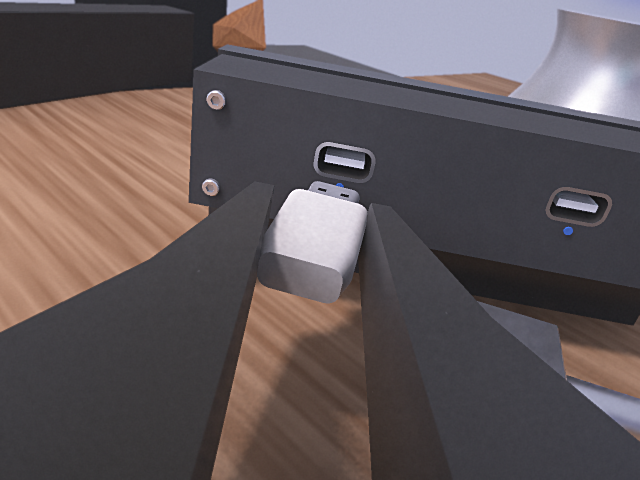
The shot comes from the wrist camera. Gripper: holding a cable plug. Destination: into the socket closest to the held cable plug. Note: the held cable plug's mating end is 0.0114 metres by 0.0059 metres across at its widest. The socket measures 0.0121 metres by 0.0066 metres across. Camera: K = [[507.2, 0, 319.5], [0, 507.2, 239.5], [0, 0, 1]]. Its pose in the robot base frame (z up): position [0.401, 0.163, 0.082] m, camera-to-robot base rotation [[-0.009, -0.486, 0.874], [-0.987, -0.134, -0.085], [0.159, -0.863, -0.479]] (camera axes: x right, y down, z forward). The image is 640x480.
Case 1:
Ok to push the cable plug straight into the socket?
No. Swing the cable plug's tail end 5.4 deg right, pivoting on its tip. Shift the cable plug 0.9 mm right and 6.6 mm to the near side. Then slide it straight in.

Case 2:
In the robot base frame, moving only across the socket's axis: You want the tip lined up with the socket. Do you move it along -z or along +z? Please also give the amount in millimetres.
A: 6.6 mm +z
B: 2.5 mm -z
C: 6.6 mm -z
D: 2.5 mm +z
A

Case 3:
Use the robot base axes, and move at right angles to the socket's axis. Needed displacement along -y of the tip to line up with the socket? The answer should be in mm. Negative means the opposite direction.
0.8

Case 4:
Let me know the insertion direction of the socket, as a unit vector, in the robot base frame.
[0.99, -0.11, 0.00]

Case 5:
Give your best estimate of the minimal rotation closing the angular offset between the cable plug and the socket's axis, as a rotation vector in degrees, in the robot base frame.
[0, 2, 5]
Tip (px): x=334, y=197
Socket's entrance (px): x=344, y=162
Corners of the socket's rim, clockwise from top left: x=320, y=144, x=373, y=154, x=367, y=181, x=316, y=171
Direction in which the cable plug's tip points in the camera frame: [0.20, -0.47, 0.86]
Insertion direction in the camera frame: [0.10, -0.47, 0.88]
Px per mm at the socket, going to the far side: 4.2
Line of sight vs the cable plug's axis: 25.7 deg

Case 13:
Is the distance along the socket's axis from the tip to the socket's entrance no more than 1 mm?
No
